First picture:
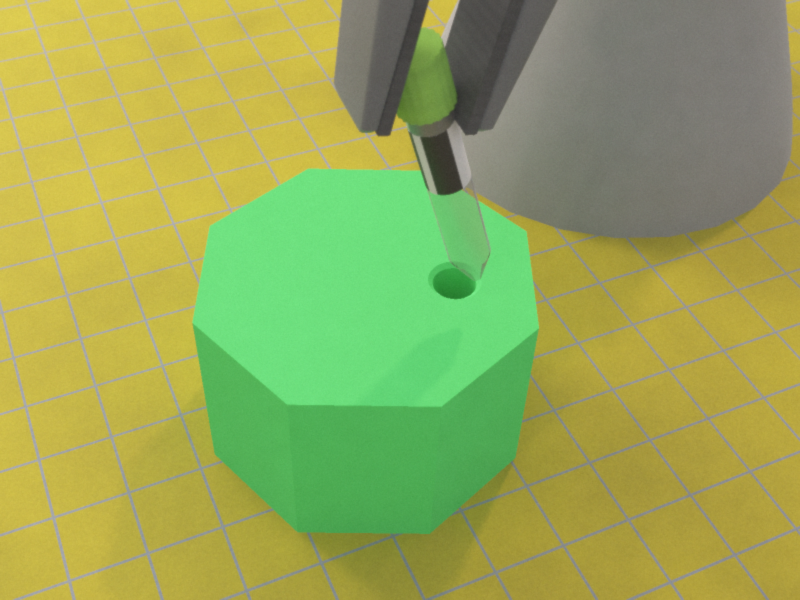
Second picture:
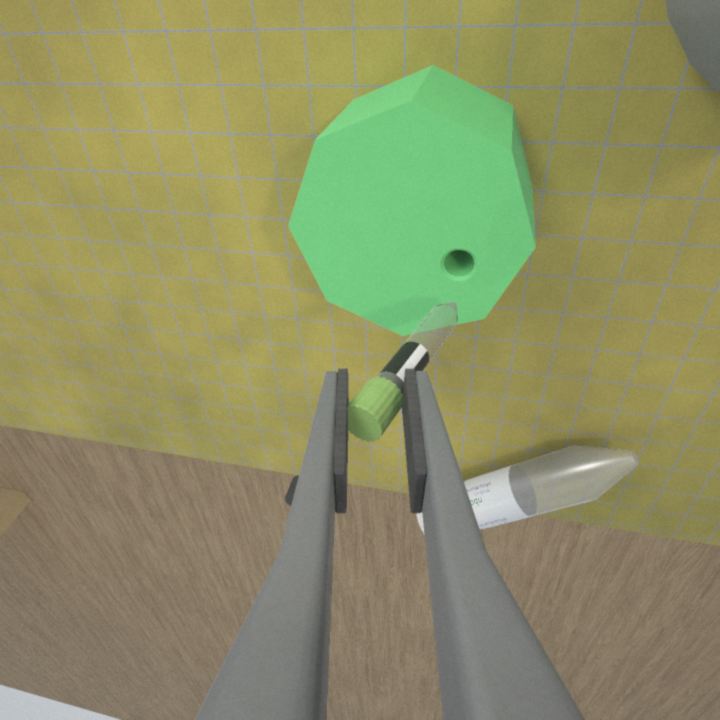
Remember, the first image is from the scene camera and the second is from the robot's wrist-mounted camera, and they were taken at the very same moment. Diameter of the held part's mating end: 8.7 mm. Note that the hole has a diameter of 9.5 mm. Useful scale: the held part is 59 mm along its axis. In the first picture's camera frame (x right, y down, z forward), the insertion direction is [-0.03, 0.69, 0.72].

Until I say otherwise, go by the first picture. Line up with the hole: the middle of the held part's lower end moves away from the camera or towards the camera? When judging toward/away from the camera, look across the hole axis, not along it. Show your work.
The first picture: leading end at (476, 276), hole at (454, 280)
The second picture: leading end at (453, 304), hole at (458, 265)
Let g be the gap along the axis, d the offset away from the first picture's camera, and s the offset to the right in the first picture
s ≈ 4.5 mm
In the first picture it looks 1.1 mm out along the axis: 0.71 g + 0.7 d - 0.01 s = 1.1
In the second picture it looks 12.2 mm out along the axis: 0.49 g - 0.79 d + 0.38 s = 12.2
Solving: g = 9.1 mm, d = -7.6 mm
=> away

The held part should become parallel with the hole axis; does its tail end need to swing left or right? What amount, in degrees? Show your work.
Leading end at (476, 276)
50 mm back along its center line: (422, 91)
If it were straight, that would be at (499, 68)
The difference has a component of 74.2 px left
At about 5.91 px/mm, that's 74.2 / 5.91 = 12.6 mm
Its tail end leans asin(12.6 / 50) = 15° that way, so its leading end points right
=> right, 15 deg

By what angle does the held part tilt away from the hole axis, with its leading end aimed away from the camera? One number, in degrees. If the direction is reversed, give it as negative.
7

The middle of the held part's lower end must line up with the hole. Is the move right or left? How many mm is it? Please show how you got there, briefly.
Leading end at (476, 276), hole at (454, 280)
Gap along the axis ≈ 9.2 mm
Pushed straight in, it lands at (473, 307)
Its miss has a component of 21.0 px right
Scale that way ≈ 4.69 px/mm
Offset = 21.0 / 4.69 = 4.5 mm
=> left, 4.5 mm
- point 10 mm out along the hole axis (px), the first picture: (457, 246)
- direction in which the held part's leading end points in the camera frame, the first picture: [0.24, 0.61, 0.76]
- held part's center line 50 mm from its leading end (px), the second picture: (379, 400)
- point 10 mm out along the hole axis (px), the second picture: (455, 281)
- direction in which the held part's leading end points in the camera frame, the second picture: [0.49, -0.55, 0.68]
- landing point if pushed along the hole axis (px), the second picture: (456, 289)
